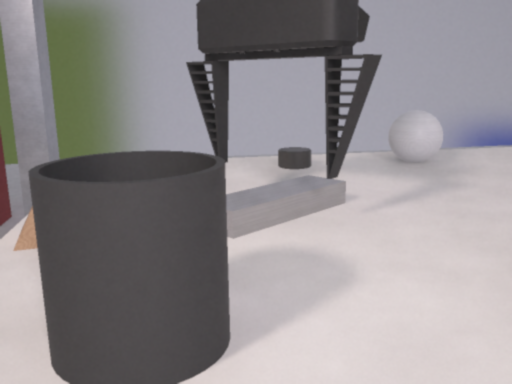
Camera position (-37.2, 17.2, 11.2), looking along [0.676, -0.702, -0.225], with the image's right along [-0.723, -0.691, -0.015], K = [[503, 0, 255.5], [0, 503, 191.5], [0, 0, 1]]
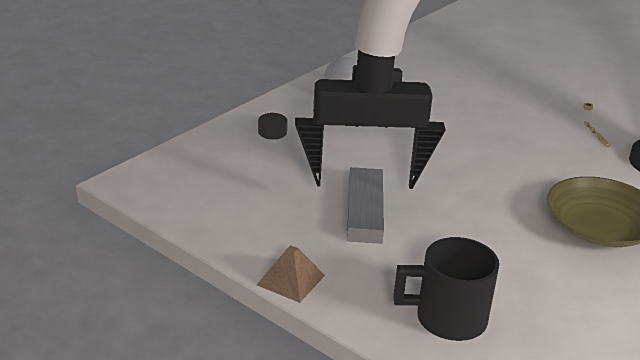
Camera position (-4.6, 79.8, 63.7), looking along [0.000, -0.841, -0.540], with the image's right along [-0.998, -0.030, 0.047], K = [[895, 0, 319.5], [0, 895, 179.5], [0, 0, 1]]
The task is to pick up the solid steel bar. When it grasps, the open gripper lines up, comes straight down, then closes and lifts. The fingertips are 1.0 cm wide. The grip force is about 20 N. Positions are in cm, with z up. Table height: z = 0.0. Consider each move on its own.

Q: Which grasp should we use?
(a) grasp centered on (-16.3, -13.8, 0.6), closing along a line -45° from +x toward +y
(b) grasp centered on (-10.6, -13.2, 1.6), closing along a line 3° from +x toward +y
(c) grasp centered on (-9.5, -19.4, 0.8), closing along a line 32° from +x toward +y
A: (b)

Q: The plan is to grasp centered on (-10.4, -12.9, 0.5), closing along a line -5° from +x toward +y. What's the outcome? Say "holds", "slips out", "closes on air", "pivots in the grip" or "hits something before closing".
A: holds

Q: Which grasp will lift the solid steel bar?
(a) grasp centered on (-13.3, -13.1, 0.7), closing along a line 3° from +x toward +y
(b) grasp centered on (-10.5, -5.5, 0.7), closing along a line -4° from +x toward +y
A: (a)
